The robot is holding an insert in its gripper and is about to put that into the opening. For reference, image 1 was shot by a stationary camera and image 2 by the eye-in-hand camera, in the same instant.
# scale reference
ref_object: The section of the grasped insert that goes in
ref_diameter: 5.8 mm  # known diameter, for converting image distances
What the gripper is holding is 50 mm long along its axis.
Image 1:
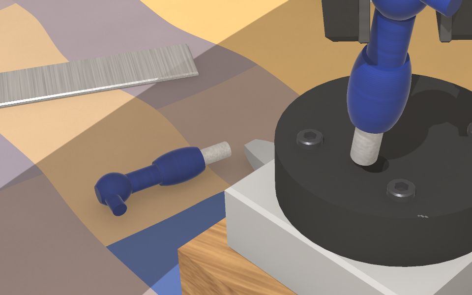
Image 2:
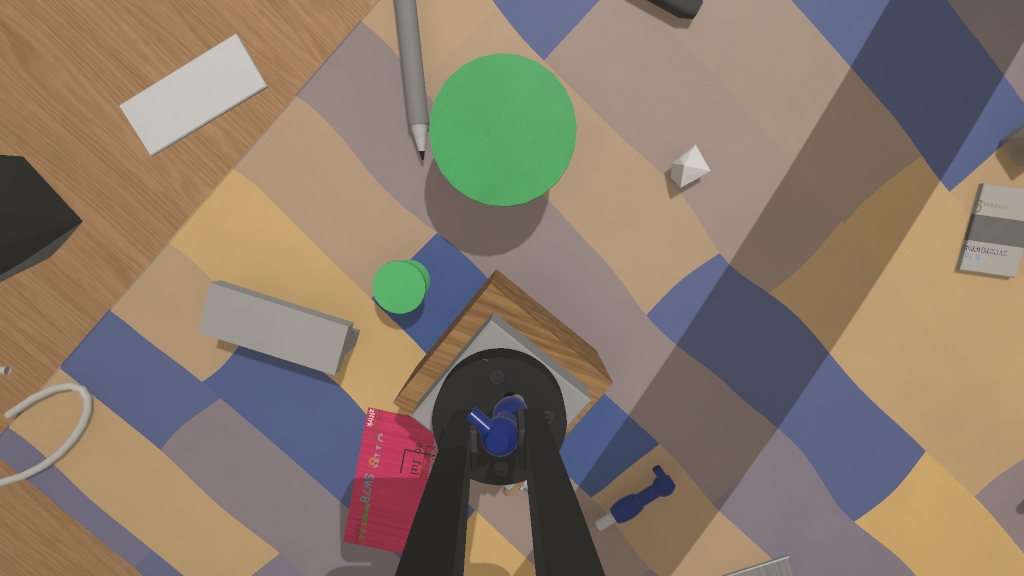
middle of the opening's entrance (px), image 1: (374, 163)
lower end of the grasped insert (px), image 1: (363, 156)
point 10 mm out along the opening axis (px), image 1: (377, 125)
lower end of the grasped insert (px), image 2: (516, 401)
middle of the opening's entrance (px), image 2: (510, 399)
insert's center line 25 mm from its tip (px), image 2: (508, 418)
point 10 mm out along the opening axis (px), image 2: (510, 409)
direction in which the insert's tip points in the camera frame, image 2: [0.12, -0.02, 0.99]
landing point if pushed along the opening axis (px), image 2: (516, 400)
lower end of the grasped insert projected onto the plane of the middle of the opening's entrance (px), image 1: (363, 162)
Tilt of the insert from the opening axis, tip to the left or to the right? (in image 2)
right
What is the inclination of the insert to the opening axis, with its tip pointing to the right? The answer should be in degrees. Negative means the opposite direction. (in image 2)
6.3
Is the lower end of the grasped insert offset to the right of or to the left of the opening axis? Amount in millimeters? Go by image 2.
2.4 mm right
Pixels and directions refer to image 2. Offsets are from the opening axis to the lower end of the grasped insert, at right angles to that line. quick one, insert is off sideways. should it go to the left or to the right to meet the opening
to the left
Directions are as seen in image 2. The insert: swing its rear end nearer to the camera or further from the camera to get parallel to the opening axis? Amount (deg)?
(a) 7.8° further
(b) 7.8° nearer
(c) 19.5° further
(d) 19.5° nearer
a
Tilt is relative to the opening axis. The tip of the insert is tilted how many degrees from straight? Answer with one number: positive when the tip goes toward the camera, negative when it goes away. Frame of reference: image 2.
-7.8°
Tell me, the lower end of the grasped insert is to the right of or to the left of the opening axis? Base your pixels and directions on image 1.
left
